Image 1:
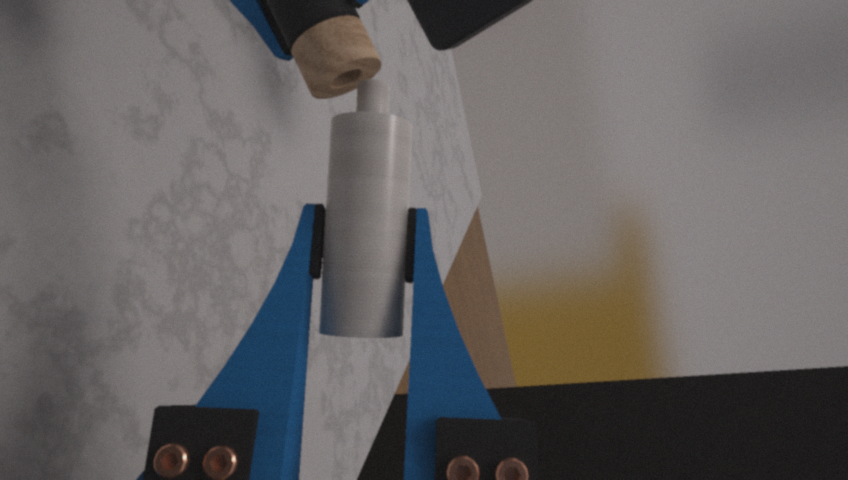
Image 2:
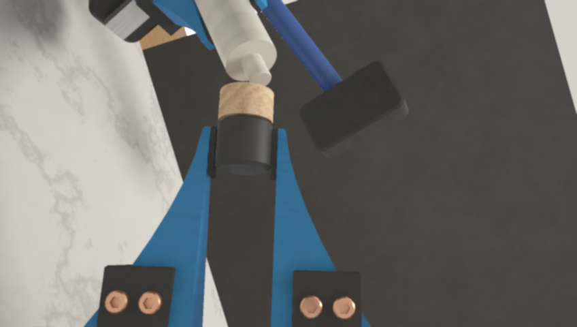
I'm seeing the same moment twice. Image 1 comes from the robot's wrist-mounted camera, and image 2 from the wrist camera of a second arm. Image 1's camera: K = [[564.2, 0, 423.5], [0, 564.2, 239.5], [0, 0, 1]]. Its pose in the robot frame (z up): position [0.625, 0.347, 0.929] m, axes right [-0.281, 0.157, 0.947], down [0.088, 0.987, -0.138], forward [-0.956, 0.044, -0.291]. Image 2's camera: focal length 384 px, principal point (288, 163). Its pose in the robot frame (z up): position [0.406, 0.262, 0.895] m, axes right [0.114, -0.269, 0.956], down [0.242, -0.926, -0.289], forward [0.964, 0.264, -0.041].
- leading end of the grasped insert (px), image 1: (373, 84)
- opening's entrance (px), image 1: (346, 79)
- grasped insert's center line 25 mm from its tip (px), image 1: (367, 202)
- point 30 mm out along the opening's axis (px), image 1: (407, 207)
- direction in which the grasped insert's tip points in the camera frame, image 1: [0.04, -1.00, 0.08]
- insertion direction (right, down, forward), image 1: [-0.43, -0.90, 0.04]
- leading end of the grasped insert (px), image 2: (261, 80)
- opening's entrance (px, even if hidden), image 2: (247, 93)
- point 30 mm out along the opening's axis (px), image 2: (252, 8)
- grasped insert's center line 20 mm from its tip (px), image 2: (239, 36)
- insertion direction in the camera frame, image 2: [-0.03, 0.97, -0.24]
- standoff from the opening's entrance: 3.6 mm
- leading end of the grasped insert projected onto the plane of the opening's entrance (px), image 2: (260, 91)
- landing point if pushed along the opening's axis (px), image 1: (366, 69)

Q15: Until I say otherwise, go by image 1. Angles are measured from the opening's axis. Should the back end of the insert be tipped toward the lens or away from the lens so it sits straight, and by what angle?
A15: Away from the lens, 3.2°

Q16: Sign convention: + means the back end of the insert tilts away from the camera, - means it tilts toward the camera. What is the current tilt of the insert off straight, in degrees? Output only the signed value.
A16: -3.2

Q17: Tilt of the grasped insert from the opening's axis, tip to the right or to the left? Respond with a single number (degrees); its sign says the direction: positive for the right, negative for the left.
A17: 27.8
